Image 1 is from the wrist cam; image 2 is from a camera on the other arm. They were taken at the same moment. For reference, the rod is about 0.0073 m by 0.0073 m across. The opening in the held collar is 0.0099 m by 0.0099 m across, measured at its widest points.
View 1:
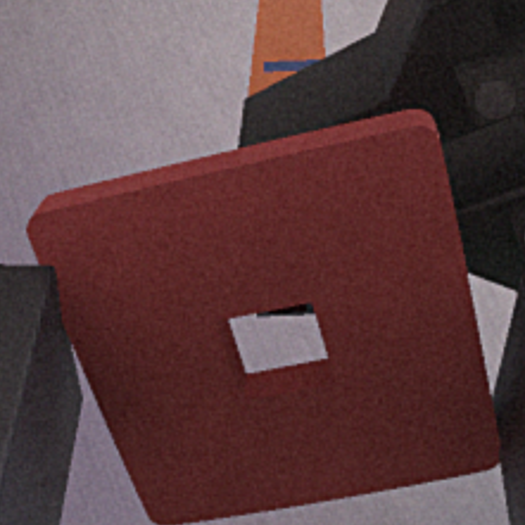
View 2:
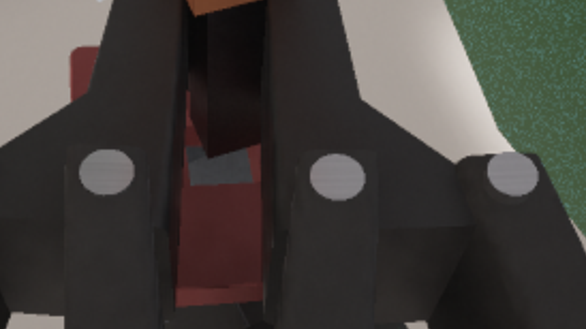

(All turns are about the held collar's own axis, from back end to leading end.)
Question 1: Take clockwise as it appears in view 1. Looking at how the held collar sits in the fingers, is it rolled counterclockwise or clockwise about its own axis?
counterclockwise
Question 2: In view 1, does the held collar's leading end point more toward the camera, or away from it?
away
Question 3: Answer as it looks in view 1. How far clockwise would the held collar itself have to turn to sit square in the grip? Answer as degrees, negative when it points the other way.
15
